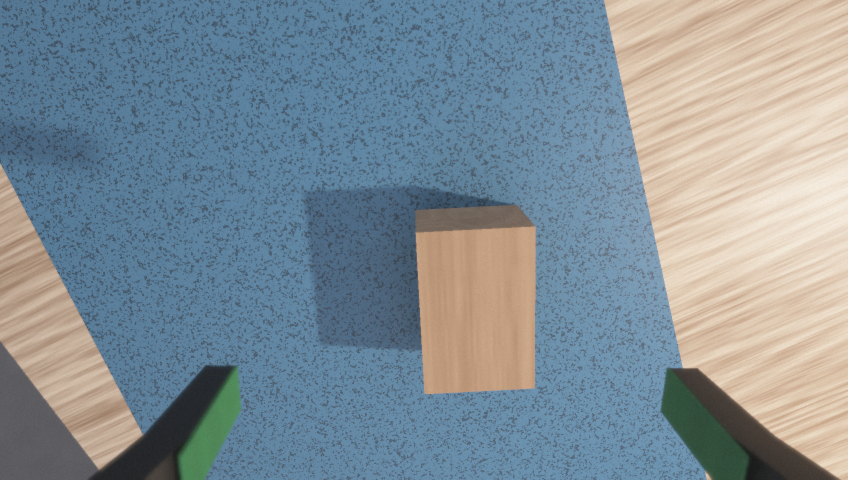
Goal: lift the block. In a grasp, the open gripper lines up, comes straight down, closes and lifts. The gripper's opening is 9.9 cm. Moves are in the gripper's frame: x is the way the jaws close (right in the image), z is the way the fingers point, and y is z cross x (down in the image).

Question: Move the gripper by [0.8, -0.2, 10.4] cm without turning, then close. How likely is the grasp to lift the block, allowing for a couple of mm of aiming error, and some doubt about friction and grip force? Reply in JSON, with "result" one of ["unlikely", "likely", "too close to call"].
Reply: {"result": "unlikely"}
